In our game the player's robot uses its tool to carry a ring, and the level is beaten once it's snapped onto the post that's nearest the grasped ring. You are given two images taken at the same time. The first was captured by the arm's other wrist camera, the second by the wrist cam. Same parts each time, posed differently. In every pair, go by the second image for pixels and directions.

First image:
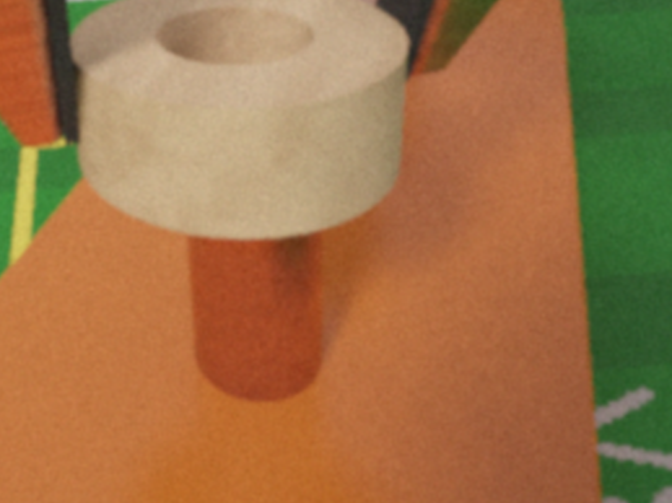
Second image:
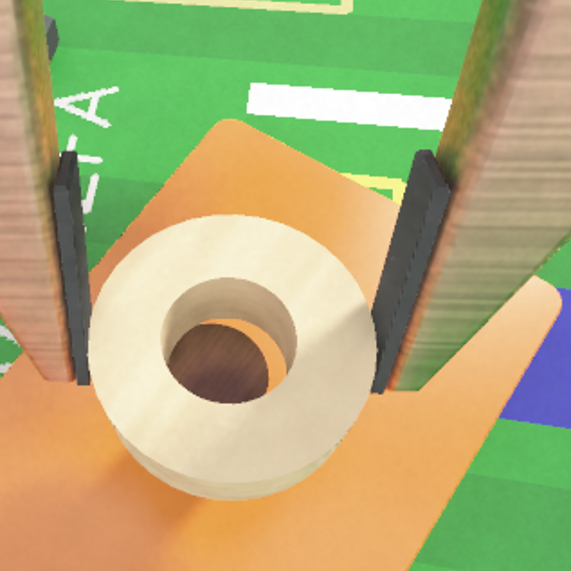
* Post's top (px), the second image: (212, 374)

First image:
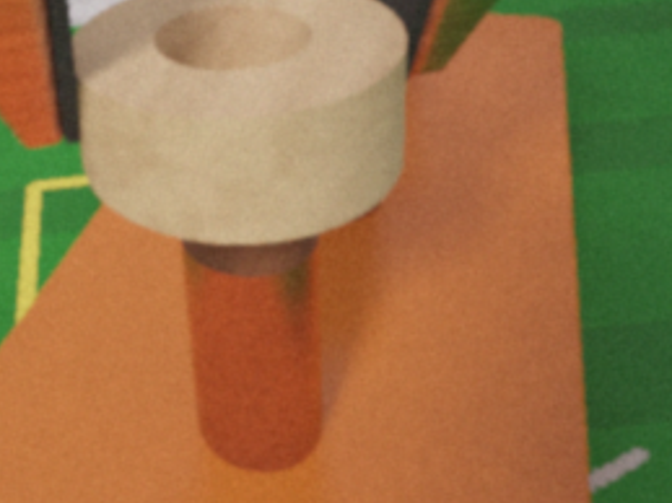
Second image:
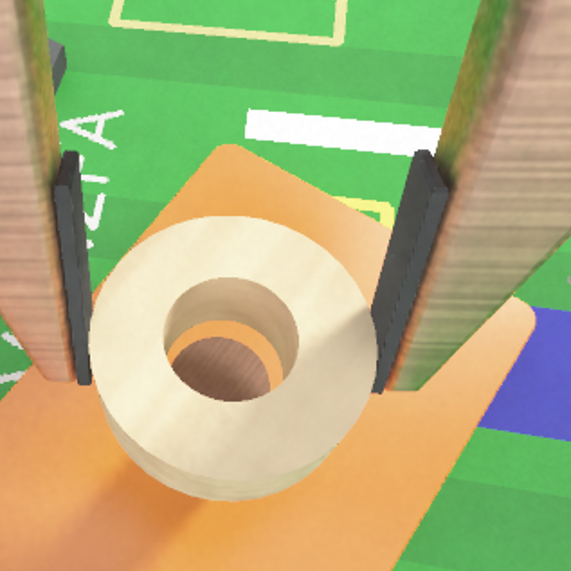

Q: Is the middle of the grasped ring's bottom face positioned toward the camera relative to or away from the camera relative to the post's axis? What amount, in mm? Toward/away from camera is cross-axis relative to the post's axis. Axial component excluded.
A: Toward, 1.9 mm
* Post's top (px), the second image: (218, 384)

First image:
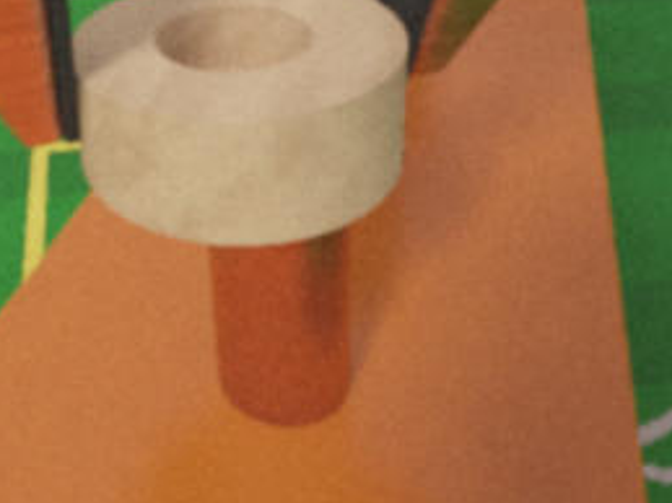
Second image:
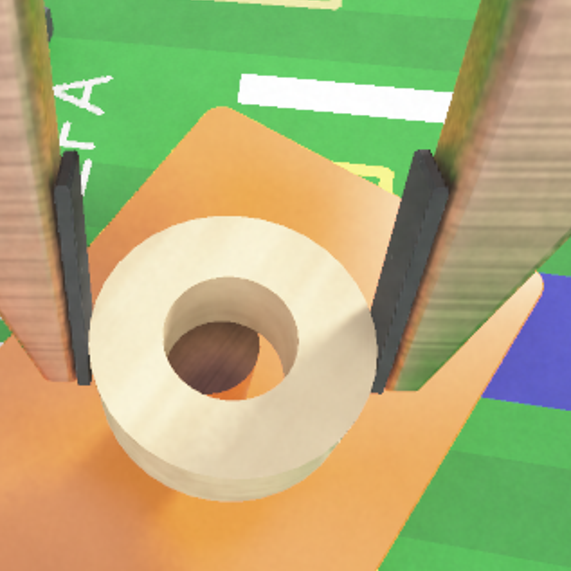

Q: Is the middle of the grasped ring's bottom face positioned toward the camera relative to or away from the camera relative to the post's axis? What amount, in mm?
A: Toward, 4.6 mm
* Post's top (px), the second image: (204, 342)

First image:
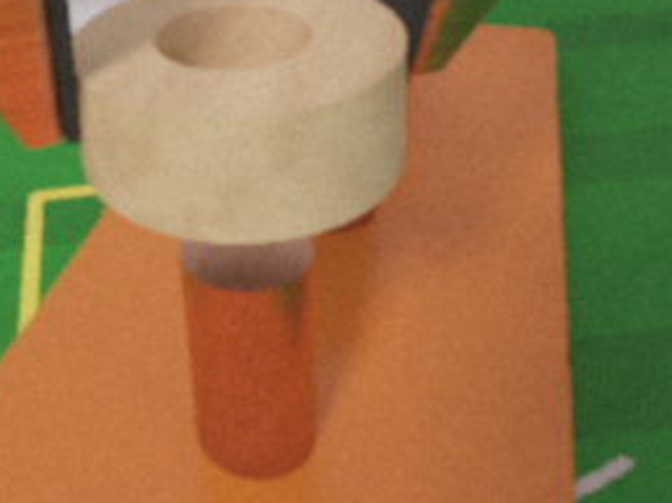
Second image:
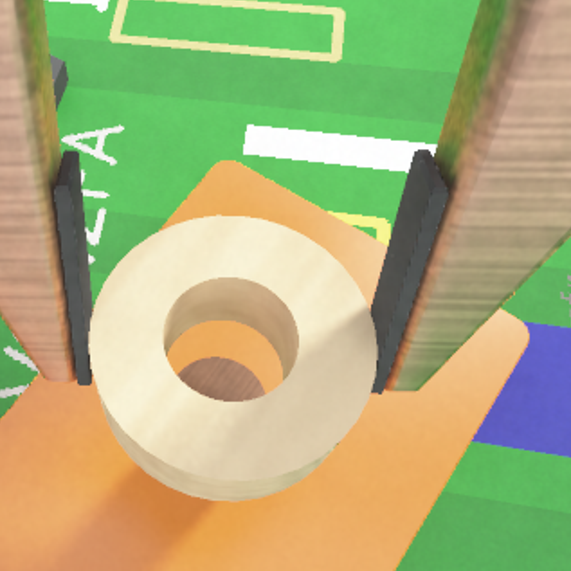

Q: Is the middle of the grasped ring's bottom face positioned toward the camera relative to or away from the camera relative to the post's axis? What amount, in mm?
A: 0.0 mm
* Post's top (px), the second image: (216, 403)

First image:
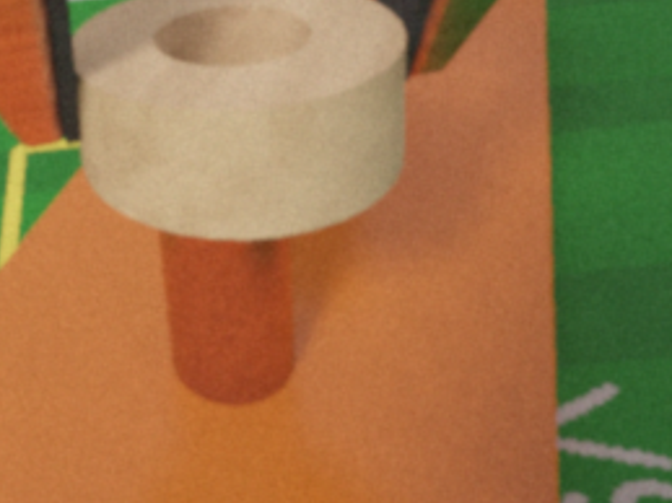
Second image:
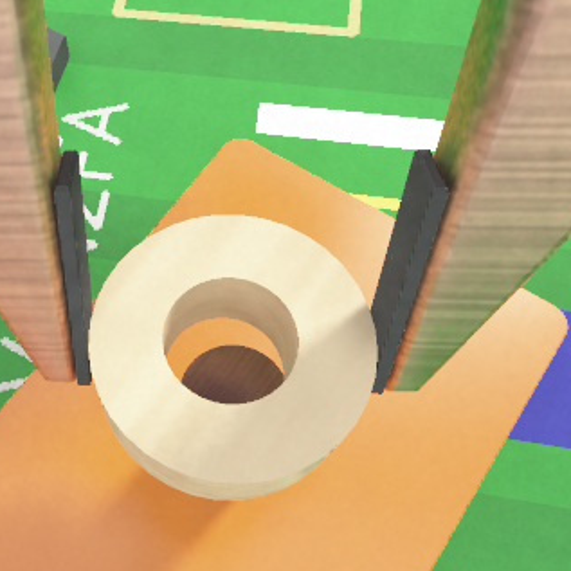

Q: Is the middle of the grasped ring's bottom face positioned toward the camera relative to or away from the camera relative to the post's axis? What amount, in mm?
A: Away, 1.8 mm
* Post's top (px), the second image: (234, 395)
